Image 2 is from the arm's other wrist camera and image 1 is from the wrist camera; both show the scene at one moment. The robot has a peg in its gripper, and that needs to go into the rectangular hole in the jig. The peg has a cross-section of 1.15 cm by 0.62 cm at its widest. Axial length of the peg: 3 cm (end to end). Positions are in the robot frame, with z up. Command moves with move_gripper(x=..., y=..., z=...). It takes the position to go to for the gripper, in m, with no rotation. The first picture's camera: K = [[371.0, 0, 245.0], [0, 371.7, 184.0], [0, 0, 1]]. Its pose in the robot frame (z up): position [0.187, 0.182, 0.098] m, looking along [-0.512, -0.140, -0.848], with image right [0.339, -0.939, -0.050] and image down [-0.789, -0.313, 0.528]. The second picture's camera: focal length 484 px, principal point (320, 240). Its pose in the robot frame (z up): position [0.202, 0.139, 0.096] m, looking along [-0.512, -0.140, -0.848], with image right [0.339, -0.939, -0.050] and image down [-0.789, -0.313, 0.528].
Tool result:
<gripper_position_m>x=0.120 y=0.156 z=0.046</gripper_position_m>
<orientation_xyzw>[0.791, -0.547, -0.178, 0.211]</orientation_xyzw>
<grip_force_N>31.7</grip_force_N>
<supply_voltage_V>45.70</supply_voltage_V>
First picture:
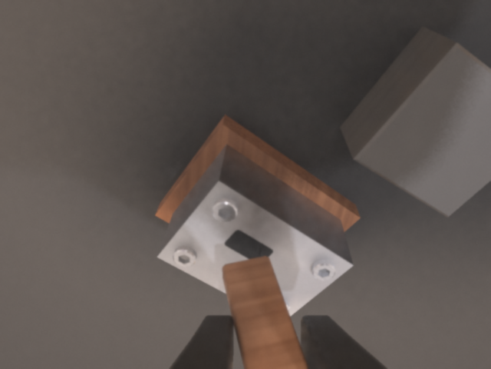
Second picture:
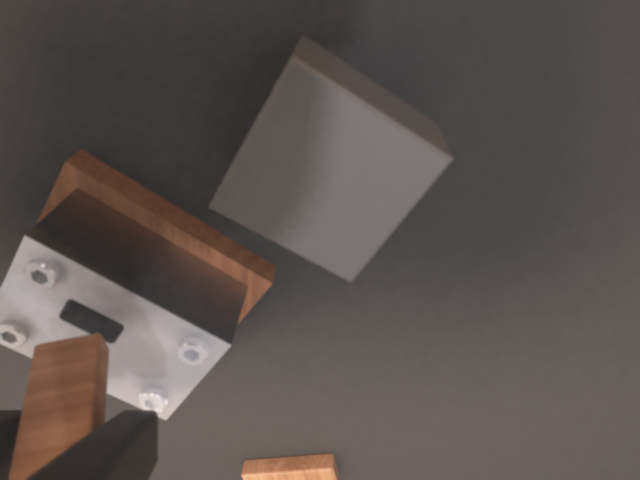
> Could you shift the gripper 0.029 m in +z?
move_gripper(x=0.120, y=0.156, z=0.075)
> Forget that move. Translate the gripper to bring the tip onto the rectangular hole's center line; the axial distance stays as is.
move_gripper(x=0.120, y=0.155, z=0.046)
